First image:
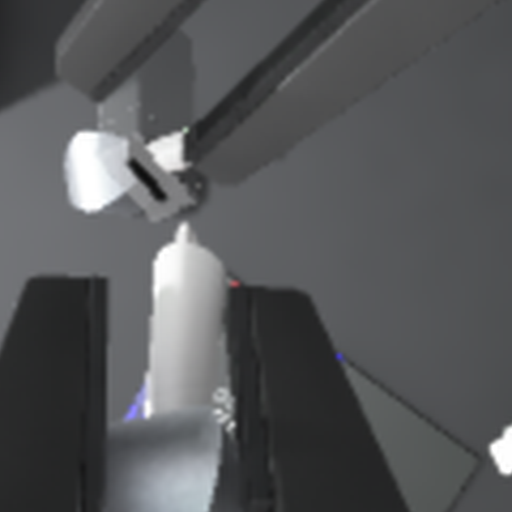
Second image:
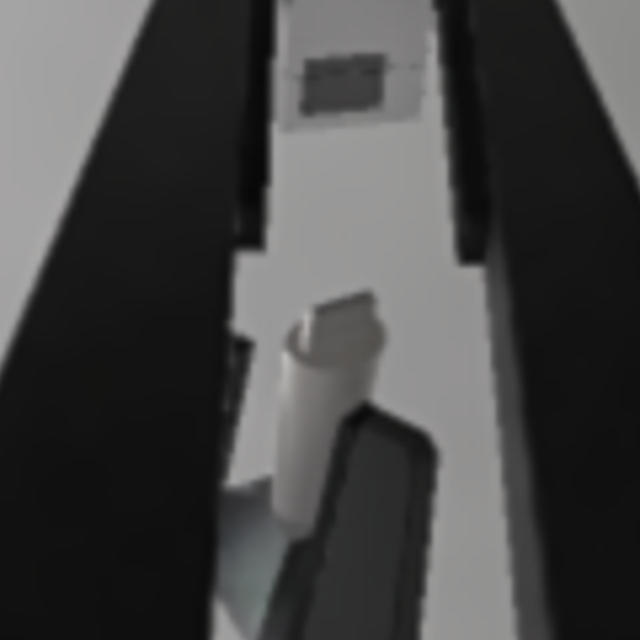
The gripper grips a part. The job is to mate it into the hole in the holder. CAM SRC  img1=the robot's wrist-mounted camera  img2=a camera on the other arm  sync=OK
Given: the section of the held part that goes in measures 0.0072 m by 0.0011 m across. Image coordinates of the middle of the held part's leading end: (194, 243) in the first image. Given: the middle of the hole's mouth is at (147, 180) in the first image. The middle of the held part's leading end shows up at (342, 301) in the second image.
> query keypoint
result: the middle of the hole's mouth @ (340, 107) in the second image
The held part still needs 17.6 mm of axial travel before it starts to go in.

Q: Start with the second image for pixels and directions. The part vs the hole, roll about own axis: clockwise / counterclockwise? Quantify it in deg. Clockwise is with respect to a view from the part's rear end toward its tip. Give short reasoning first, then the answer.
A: Across its tip, its midline runs from (313, 310) to (371, 292)
Matched to the hole, that would run from (310, 305) to (374, 297)
So it's rolled about 13° clockwise
=> 13 degrees clockwise
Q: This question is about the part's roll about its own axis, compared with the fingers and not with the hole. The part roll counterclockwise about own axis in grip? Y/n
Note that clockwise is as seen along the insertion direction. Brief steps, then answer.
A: Across its tip, its midline runs from (313, 310) to (371, 292)
Square in the fingers, that would run from (323, 319) to (361, 283)
So it's rolled about 26° counterclockwise
=> yes
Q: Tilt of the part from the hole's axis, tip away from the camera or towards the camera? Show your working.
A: Tip at (342, 301)
50 mm back along its center line: (292, 602)
If it were straight, that would be at (303, 634)
The difference has a component of 29.6 px away from the camera
At about 6.71 px/mm, that's 29.6 / 6.71 = 4.4 mm
Its rear end leans asin(4.4 / 50) = 5° that way, so its tip points towards the camera
=> towards
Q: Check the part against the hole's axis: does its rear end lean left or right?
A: left
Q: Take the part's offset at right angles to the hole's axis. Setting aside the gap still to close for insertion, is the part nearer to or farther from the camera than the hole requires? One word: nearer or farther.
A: nearer
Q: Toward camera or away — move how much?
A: 6.7 mm away from the camera.
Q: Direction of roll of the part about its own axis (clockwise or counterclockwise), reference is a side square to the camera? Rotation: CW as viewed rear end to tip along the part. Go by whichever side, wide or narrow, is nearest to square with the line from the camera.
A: clockwise
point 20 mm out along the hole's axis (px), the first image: (146, 283)
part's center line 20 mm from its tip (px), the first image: (183, 368)
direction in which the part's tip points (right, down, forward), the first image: [0.09, -0.57, 0.82]
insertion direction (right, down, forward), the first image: [0.02, -0.53, 0.85]
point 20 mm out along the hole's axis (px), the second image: (323, 273)
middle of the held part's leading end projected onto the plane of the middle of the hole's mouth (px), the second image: (359, 152)
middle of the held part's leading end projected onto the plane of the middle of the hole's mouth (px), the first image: (191, 154)
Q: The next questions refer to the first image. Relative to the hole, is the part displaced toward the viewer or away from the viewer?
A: Toward the viewer
